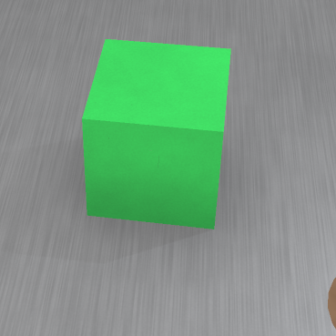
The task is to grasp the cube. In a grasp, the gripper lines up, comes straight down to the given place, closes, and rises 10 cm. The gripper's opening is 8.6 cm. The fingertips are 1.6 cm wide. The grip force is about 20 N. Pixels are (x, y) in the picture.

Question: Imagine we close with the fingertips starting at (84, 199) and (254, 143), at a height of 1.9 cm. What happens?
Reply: It's held firmly, and lifts cleanly.
